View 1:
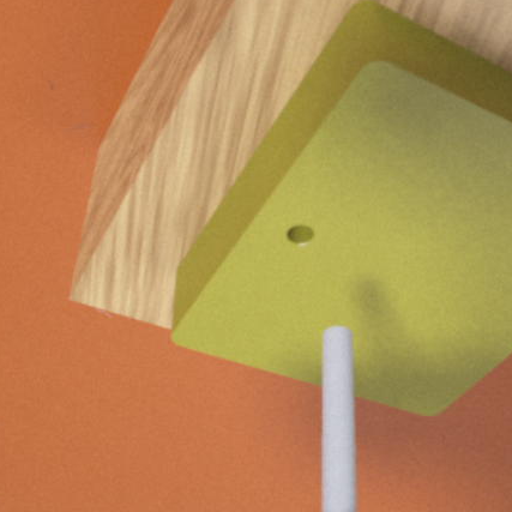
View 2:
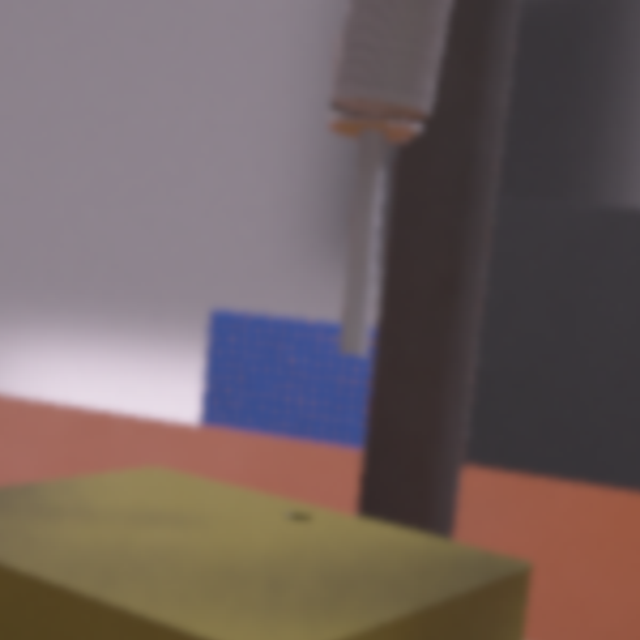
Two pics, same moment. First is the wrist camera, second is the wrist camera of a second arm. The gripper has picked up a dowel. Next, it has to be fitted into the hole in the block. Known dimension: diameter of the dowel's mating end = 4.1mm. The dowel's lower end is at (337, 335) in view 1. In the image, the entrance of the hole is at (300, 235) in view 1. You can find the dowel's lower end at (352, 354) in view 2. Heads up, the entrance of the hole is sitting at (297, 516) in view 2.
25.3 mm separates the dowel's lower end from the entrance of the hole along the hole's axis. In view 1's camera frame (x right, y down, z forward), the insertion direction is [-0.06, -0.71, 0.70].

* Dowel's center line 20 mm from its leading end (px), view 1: (338, 468)
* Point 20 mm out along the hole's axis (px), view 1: (307, 331)
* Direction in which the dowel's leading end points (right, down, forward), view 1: [0.01, -0.73, 0.69]
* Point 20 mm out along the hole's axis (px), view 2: (311, 383)
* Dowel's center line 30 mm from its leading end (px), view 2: (371, 146)
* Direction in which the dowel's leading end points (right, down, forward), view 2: [-0.09, 1.00, 0.01]
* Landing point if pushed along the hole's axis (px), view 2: (334, 526)
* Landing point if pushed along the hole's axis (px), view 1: (324, 209)

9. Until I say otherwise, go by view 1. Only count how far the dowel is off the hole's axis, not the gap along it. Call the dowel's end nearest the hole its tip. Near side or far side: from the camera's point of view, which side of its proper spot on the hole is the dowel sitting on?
Near side

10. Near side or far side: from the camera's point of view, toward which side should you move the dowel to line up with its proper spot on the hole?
Far side

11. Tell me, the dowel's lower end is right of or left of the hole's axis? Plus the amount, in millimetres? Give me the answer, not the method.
Right, 4 mm

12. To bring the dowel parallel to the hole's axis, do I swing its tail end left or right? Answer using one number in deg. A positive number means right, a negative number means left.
4

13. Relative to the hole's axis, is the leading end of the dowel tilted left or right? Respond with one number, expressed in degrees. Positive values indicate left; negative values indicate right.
-4

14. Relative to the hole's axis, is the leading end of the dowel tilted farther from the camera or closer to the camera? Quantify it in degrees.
Closer, 1°

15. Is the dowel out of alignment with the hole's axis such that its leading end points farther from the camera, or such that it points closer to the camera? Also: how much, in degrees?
Closer, 1°
